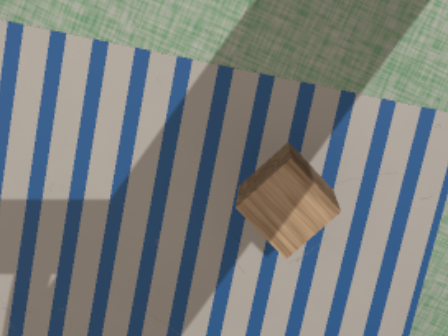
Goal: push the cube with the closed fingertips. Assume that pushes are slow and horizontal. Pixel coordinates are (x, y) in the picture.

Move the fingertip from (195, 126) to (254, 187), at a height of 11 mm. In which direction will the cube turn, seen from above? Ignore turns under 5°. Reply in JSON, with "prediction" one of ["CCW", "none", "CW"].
{"prediction": "CCW"}
